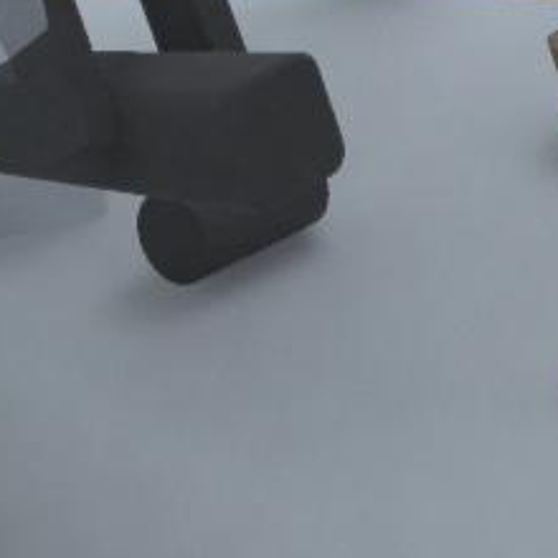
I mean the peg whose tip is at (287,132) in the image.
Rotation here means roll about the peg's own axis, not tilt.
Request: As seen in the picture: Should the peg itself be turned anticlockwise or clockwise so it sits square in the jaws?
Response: clockwise
